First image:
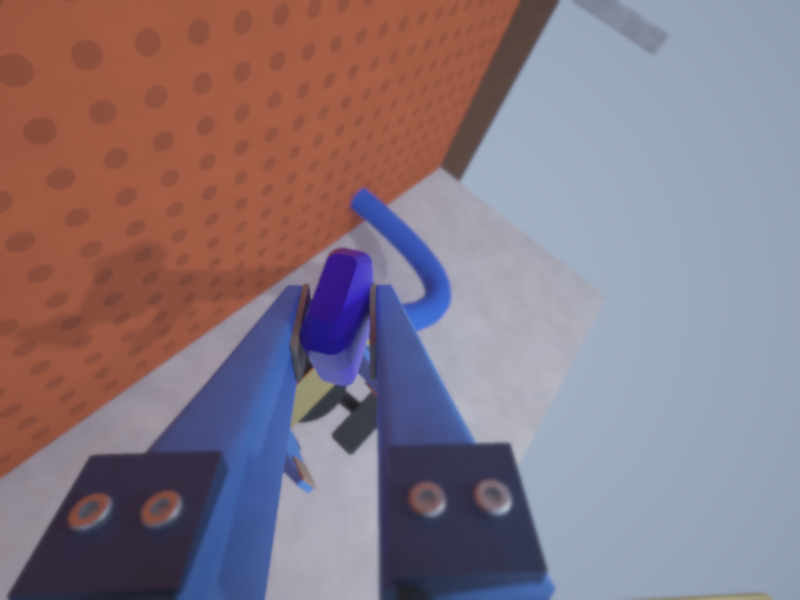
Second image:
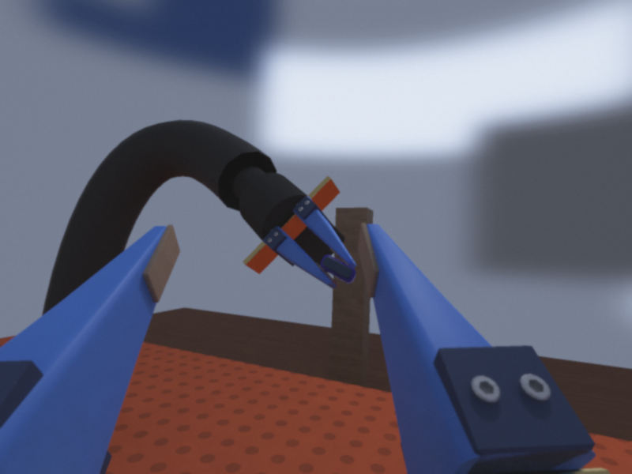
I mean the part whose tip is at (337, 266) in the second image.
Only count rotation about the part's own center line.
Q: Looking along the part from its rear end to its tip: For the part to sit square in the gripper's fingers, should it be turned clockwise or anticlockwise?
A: Anticlockwise
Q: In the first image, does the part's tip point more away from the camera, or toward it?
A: Away
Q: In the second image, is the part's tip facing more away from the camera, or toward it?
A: Toward
